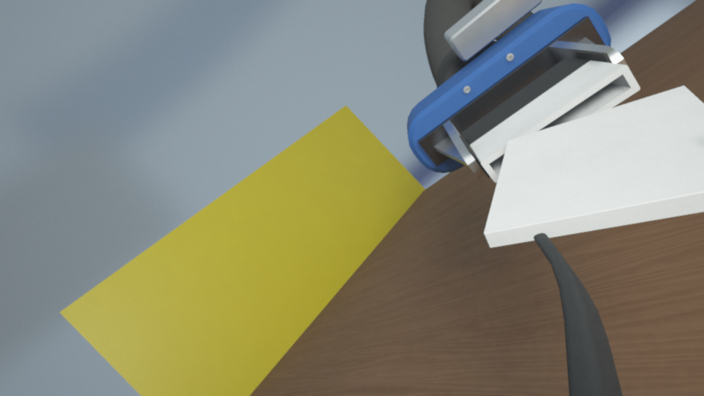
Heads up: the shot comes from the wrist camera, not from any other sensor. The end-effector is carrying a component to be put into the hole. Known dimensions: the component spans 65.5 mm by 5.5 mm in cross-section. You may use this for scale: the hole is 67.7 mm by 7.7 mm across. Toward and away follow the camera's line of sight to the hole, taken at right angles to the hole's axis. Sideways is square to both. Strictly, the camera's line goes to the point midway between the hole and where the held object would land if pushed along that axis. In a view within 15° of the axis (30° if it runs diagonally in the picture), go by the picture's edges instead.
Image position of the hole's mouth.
(556, 128)
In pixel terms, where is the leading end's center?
(588, 121)
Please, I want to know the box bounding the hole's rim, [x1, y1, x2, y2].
[488, 74, 631, 175]
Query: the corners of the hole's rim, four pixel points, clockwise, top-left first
(488, 163), (622, 74), (631, 88), (497, 175)
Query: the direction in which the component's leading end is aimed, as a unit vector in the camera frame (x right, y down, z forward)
[0.41, -0.47, 0.79]
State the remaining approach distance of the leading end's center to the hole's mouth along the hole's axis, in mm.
15.6 mm
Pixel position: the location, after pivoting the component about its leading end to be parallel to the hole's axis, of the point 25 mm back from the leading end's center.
(618, 135)
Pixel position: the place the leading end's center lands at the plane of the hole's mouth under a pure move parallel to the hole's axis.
(573, 115)
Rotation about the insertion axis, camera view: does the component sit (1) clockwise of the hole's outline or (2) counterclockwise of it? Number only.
1
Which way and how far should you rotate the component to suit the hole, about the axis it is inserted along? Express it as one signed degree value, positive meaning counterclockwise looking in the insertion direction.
+12.9°
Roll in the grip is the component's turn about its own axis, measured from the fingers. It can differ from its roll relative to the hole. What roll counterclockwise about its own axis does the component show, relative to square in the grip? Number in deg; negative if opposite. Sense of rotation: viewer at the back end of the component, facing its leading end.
-13.8
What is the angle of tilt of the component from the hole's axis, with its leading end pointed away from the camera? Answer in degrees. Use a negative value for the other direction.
13.1
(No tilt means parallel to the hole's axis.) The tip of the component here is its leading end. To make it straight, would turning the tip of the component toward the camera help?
Yes
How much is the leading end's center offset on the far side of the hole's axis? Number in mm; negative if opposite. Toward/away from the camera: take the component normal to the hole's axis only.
3.3
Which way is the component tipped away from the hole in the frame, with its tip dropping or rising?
rising
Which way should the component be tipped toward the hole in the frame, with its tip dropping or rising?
dropping
